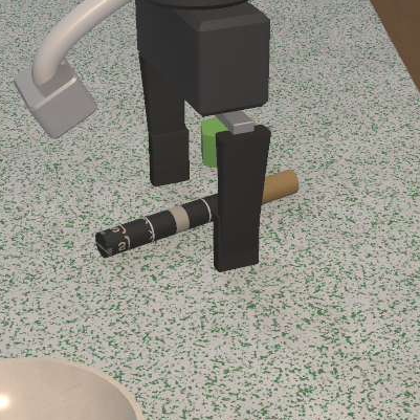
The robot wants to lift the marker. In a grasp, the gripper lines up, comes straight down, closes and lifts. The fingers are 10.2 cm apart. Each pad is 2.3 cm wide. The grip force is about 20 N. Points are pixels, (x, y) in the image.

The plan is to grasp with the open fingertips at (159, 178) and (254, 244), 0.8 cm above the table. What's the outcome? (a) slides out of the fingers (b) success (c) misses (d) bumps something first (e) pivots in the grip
b
